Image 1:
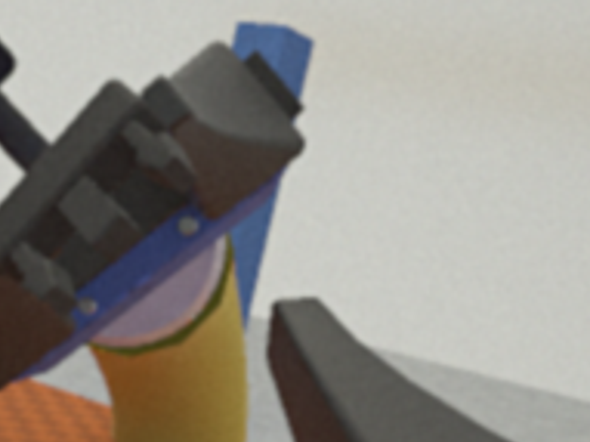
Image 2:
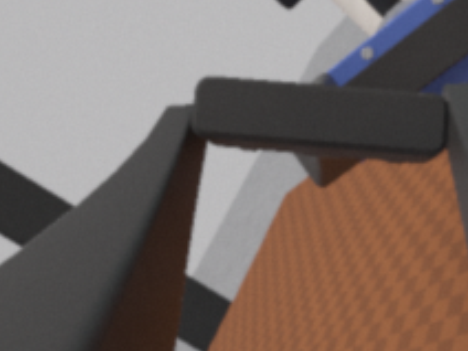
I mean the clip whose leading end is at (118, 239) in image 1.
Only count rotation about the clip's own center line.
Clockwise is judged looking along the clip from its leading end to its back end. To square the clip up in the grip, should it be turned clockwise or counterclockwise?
clockwise

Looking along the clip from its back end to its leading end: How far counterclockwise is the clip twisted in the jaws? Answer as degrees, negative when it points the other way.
-9

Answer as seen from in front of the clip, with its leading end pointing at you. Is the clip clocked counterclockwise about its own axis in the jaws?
yes

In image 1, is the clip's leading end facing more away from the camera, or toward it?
toward
